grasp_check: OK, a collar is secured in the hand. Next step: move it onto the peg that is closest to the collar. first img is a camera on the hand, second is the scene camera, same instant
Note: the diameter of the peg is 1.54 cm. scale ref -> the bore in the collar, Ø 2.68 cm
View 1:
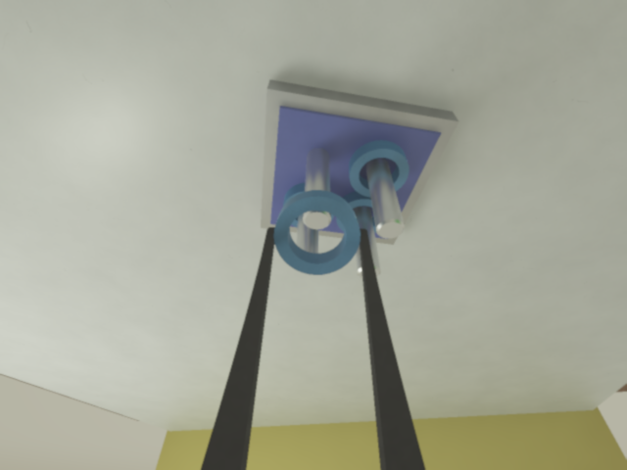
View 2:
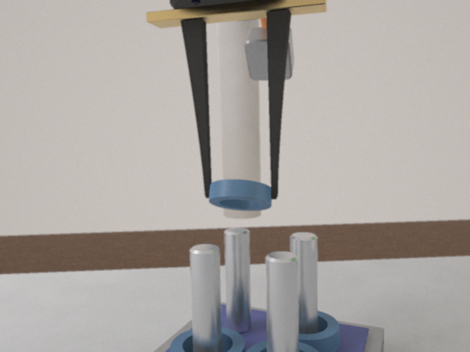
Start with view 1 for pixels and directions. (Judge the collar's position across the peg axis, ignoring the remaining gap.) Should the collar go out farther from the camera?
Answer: Yes
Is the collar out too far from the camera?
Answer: No
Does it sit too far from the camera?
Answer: No.
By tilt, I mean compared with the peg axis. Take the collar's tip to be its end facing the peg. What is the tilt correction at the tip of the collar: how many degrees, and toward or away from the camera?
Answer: 23° toward the camera
